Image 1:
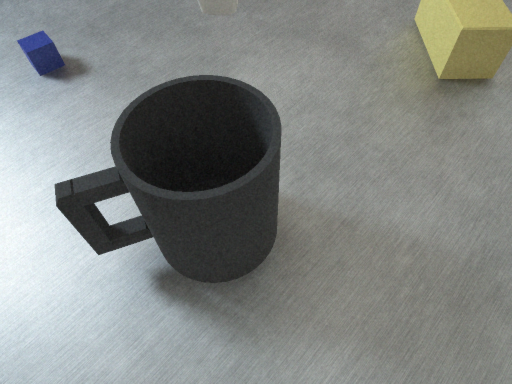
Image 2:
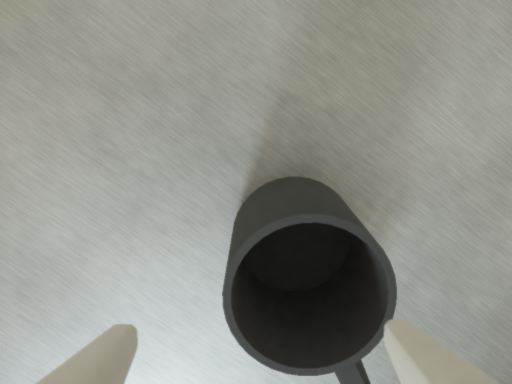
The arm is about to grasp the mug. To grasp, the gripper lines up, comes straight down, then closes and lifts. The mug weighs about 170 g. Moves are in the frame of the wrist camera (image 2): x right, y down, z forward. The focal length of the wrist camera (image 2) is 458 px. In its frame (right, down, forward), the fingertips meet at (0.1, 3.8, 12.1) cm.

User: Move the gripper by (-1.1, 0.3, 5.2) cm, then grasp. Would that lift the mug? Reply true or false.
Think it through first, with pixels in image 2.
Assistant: Open fingertips: (143, 299) and (315, 296)
Their height above the table: 8.8 cm
Way in: clear.
Between the pads: nothing. They close 0.9 cm short of it.
Answer: false
